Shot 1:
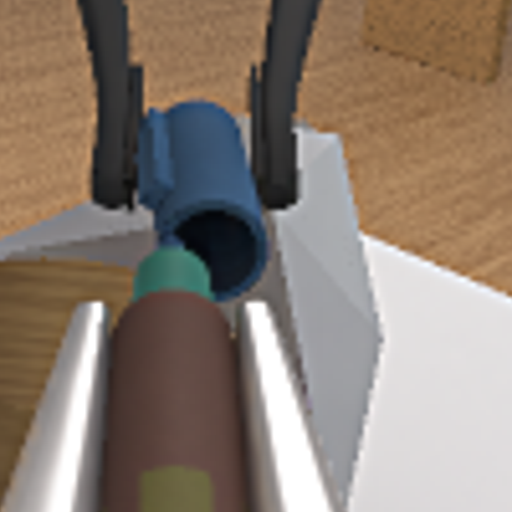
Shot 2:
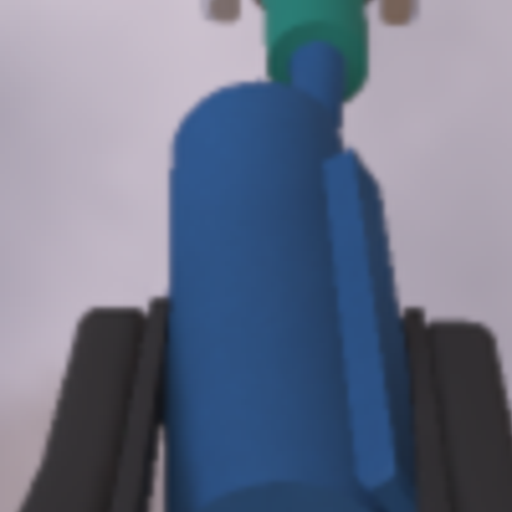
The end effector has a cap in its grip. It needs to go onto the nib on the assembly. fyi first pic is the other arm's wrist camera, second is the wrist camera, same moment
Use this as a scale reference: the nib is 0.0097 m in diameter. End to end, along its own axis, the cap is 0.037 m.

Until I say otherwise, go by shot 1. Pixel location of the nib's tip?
(171, 247)
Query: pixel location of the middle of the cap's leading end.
(212, 252)
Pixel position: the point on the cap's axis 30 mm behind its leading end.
(198, 163)
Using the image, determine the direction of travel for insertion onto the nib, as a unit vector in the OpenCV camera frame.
[0.01, 0.25, -0.97]
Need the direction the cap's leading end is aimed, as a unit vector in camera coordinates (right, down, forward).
[0.04, 0.25, -0.97]
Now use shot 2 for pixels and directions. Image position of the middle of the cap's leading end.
(257, 153)
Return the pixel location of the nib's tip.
(321, 142)
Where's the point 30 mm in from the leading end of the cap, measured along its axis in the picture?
(274, 472)
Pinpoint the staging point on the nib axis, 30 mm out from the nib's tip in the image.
(338, 456)
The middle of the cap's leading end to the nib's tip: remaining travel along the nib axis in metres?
0.000 m
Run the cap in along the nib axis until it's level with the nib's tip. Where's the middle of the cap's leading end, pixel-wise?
(257, 150)
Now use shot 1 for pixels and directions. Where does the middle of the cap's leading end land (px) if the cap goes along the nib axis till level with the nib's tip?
(213, 253)
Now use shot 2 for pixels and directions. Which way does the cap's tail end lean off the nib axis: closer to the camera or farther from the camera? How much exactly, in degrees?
0°
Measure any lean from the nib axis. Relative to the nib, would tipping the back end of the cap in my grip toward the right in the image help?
No
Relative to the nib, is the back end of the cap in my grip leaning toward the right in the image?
Yes
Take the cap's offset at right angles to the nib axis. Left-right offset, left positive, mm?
5 mm
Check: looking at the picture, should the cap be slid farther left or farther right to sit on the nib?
Farther right
